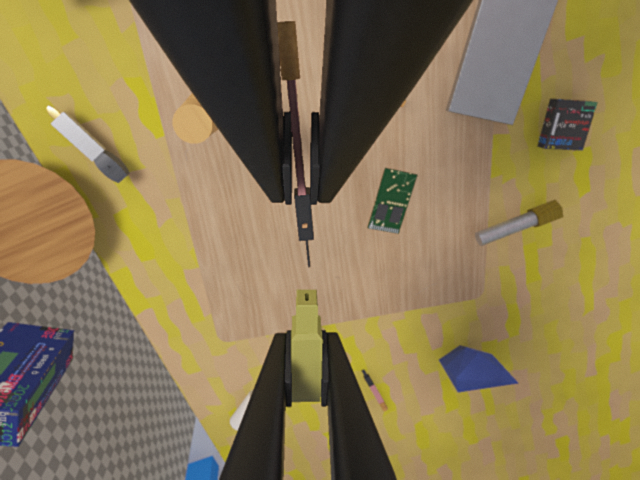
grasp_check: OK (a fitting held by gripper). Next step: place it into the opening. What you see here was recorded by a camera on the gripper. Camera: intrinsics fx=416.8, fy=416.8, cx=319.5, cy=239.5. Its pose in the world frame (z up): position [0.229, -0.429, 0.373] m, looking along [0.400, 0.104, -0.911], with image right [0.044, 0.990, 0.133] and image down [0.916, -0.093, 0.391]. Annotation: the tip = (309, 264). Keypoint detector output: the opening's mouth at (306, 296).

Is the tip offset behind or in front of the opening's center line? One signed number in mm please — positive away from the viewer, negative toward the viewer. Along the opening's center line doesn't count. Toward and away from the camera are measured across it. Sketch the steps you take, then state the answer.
Tip at (309, 264), opening at (306, 296)
Gap along the axis ≈ 12.1 mm
Pushed straight in, it lands at (308, 298)
Its miss has a component of 1.8 px toward the viewer
Scale that way ≈ 1.82 px/mm
Offset = 1.8 / 1.82 = 1.0 mm
So: -1.0
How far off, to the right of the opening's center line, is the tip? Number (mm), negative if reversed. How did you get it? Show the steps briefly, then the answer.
Tip at (309, 264), opening at (306, 296)
Gap along the axis ≈ 12.1 mm
Pushed straight in, it lands at (308, 298)
Its miss has a component of 2.0 px to the right
Scale that way ≈ 3.24 px/mm
Offset = 2.0 / 3.24 = 0.6 mm
So: 0.6
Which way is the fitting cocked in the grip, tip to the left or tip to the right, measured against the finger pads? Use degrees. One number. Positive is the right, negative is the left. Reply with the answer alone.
5
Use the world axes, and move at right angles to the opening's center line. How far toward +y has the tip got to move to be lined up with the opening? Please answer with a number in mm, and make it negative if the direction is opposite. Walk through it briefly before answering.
Move to the right ≈ -0.6 mm, along [0.06, 0.99, 0.11]
Move away from the viewer ≈ 1.0 mm, along [-0.04, 0.11, -0.99]
y: -0.6 × 0.99 + 1.0 × 0.11 = -0.5 mm
So: -0.5
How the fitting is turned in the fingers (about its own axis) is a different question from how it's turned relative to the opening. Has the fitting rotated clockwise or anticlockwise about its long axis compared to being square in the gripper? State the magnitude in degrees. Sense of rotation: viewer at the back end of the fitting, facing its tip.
Unclear from this view: somewhere between 12° clockwise and 23° anticlockwise. I'd look again from closer, or from another side.
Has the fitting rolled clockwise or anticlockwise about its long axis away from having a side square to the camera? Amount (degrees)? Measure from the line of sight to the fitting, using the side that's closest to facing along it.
Hard to tell from this view: probably between 13° clockwise and 22° anticlockwise. A closer look or another angle would help.
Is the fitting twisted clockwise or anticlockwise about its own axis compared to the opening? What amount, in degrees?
Unclear from this view: probably between 23° clockwise and 12° anticlockwise. A closer look or another angle would help.
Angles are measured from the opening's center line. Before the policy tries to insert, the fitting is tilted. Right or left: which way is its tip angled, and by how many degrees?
Right, 5 degrees
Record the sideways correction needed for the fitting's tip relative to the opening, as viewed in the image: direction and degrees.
Left, 5°
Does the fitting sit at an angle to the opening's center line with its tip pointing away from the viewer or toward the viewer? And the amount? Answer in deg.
0°
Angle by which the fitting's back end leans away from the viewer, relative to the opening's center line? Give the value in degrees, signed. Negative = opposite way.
0
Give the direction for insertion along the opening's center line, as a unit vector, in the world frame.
[1.00, -0.06, -0.05]
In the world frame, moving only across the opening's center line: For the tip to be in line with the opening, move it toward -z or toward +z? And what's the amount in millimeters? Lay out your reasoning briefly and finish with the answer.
Move to the right ≈ -0.6 mm, along [0.06, 0.99, 0.11]
Move away from the viewer ≈ 1.0 mm, along [-0.04, 0.11, -0.99]
z: -0.6 × 0.11 + 1.0 × -0.99 = -1.1 mm
So: -z, 1.1 mm
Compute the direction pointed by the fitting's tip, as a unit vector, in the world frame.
[1.00, 0.03, -0.04]
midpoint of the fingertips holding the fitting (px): (301, 180)
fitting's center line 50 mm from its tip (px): (291, 85)
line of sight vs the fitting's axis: 61°
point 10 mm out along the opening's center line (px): (307, 268)
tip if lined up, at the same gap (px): (307, 262)
